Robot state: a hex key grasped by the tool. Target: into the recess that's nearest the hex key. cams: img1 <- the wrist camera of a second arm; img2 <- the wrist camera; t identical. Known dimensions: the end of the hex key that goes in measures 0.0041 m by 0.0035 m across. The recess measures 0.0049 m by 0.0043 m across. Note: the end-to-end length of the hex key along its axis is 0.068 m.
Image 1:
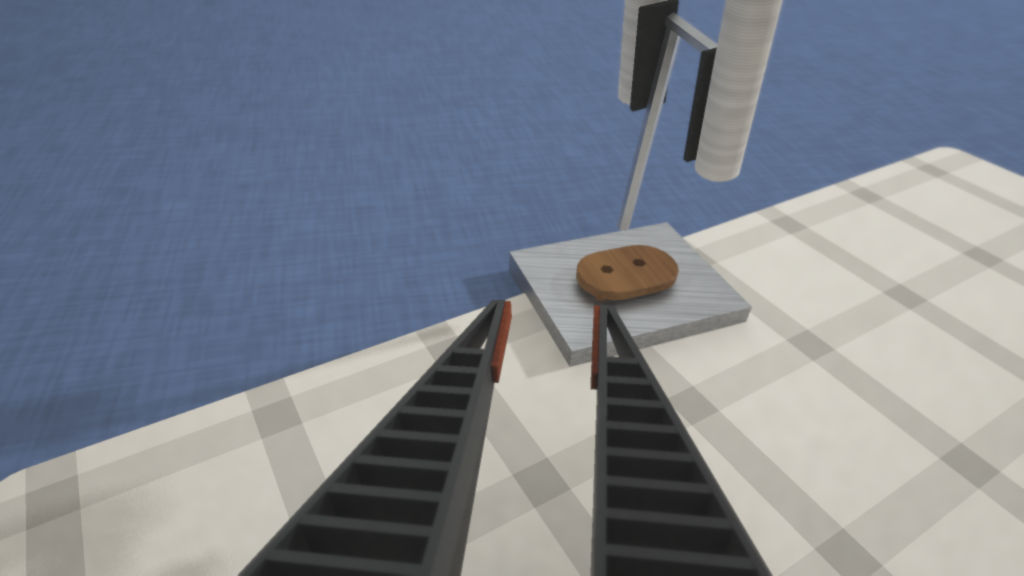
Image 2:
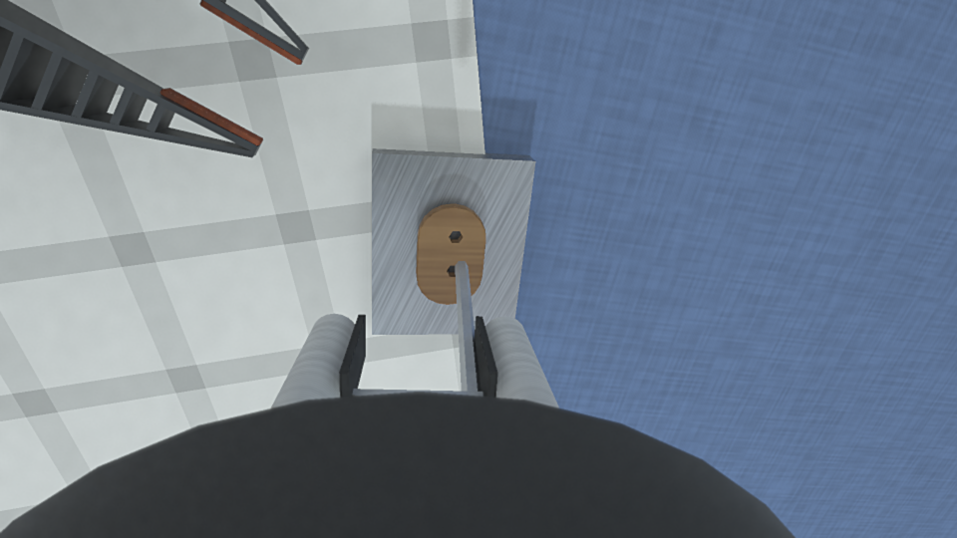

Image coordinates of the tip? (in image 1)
x=622, y=227

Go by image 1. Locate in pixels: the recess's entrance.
x=606, y=269

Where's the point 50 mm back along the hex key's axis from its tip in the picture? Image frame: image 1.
x=660, y=83

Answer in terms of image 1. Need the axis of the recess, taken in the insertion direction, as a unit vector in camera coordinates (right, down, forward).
[-0.05, 0.77, 0.63]

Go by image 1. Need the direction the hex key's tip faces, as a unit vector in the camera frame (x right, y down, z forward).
[-0.08, 0.71, 0.70]

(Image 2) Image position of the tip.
x=461, y=265

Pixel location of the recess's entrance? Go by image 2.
x=455, y=237

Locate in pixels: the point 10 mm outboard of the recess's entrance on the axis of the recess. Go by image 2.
x=459, y=248

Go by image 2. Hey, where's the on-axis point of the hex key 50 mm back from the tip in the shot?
x=468, y=356

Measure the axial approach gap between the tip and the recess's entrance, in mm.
16.5 mm

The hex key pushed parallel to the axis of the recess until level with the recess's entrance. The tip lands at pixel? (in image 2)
x=455, y=245

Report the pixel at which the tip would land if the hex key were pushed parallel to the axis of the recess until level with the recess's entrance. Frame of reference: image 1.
x=615, y=267

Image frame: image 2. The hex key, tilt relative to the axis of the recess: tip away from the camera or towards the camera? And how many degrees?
away, 2 deg

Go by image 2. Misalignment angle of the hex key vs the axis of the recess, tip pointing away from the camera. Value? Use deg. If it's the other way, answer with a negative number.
+2

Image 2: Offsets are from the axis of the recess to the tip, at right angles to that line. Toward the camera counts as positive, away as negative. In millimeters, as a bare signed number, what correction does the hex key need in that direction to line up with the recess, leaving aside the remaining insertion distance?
3.0

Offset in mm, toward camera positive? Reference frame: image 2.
-3.0 mm
